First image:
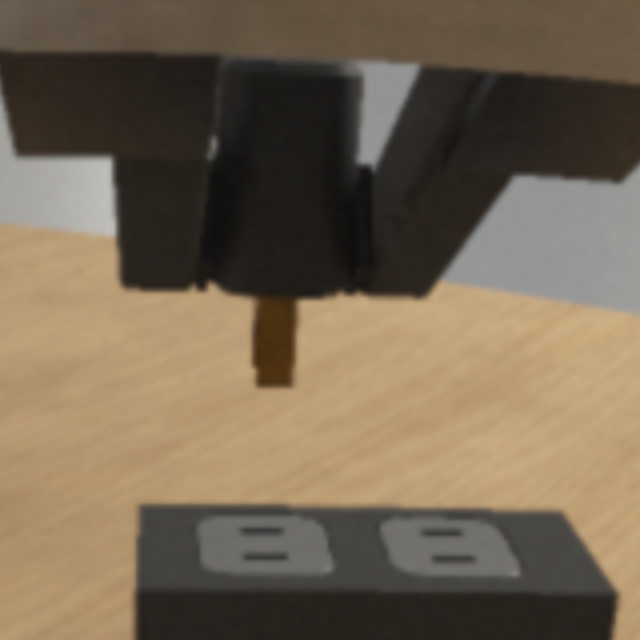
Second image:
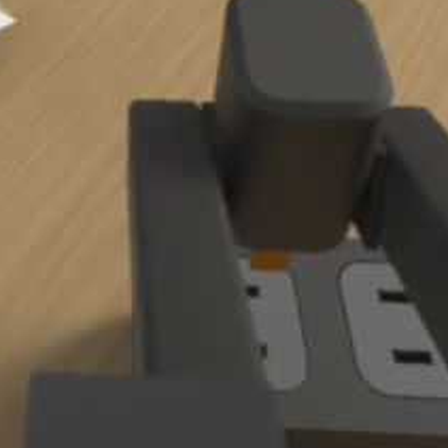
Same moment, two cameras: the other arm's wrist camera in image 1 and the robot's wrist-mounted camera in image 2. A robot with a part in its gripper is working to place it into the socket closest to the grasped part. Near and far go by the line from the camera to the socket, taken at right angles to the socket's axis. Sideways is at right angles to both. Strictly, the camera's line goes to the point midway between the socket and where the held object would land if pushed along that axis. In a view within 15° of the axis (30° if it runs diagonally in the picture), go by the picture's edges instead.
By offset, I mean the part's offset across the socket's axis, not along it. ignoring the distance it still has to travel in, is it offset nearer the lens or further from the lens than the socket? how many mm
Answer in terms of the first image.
further from the lens, 0.8 mm
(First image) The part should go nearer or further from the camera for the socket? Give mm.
Nearer, 0.8 mm.
